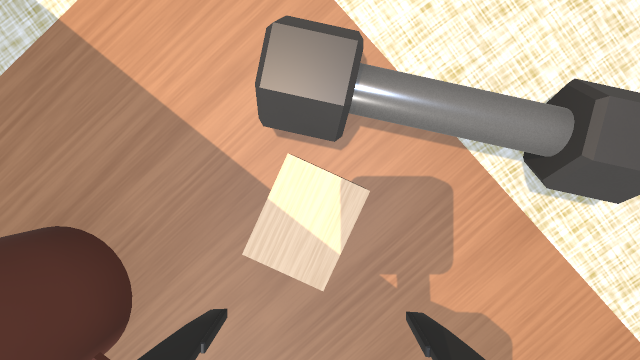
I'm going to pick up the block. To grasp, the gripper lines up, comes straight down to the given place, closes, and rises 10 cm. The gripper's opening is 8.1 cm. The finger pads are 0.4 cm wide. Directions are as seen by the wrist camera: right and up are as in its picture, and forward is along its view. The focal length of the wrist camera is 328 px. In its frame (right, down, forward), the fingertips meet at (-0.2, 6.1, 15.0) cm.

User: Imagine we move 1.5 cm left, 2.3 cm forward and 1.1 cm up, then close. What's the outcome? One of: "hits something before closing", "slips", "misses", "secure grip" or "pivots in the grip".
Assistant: slips
